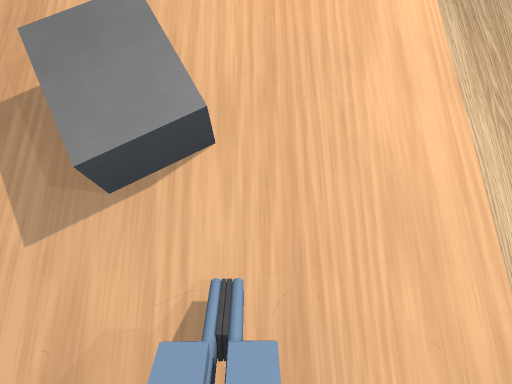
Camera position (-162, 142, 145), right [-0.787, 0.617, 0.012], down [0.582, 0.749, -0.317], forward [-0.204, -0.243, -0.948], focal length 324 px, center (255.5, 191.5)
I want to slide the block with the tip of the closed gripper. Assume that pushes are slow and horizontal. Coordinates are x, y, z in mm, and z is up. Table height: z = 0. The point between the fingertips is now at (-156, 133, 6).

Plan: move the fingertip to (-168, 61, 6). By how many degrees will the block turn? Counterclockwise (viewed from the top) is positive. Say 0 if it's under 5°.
0

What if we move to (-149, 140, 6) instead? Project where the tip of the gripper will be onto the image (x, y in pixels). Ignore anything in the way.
(223, 317)

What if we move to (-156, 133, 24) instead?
(222, 291)

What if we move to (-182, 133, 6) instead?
(275, 252)
